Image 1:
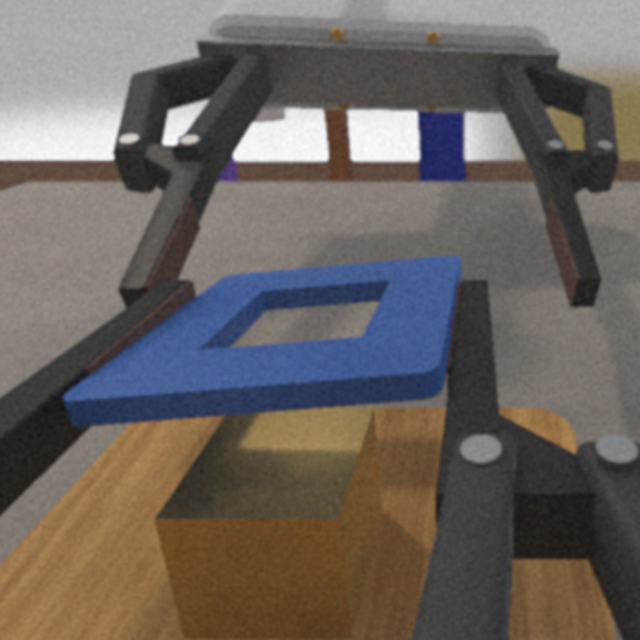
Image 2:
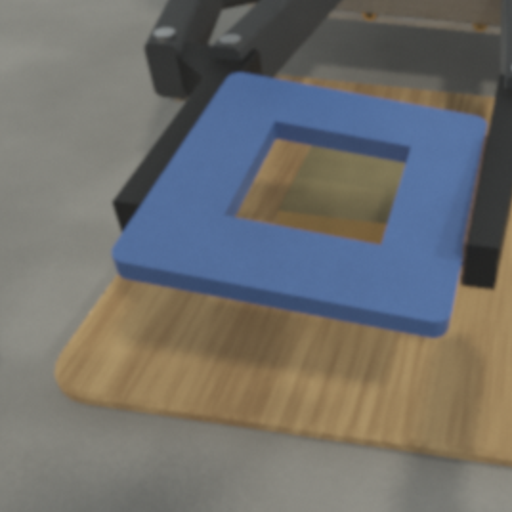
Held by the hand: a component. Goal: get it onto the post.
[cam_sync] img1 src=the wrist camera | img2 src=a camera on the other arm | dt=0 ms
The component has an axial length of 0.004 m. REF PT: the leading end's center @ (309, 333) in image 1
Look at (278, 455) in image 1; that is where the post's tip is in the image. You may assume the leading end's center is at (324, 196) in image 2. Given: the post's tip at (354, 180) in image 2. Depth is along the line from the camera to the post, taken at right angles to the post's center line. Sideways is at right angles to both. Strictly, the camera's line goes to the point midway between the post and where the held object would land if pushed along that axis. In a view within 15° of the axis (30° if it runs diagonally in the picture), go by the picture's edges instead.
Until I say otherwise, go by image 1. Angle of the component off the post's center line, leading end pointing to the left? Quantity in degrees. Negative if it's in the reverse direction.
-3
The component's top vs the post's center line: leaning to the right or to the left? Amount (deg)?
Left, 3 degrees
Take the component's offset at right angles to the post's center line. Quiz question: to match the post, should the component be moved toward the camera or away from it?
Toward it
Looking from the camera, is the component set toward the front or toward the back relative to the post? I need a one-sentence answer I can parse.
It is set toward the back.
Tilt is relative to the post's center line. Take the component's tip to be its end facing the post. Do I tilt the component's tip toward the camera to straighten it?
No.
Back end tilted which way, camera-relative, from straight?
Away from the camera.
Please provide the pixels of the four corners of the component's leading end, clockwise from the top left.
(62, 429), (230, 292), (463, 272), (442, 399)
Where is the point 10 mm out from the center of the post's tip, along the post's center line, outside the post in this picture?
(269, 401)
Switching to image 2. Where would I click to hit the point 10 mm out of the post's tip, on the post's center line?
(352, 140)
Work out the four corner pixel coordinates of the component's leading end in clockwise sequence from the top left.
(233, 88), (485, 135), (446, 342), (110, 277)
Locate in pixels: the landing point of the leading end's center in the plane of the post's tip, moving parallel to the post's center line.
(328, 241)
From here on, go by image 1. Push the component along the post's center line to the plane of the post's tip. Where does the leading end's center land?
(315, 383)
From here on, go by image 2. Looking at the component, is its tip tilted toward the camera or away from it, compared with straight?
away
